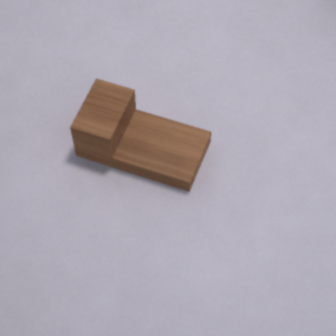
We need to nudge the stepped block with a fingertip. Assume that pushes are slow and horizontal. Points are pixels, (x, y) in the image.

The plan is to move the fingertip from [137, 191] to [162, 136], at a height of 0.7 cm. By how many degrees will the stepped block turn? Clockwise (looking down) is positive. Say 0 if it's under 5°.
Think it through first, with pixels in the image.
In the image, it goes mostly up.
The center of mass is at [128, 134]. Projected to the push's height, it's at [129, 139].
The push's line passes right of the center of mass.
Pushing up, right of the center of mass, turns it counterclockwise.
Answer: -46
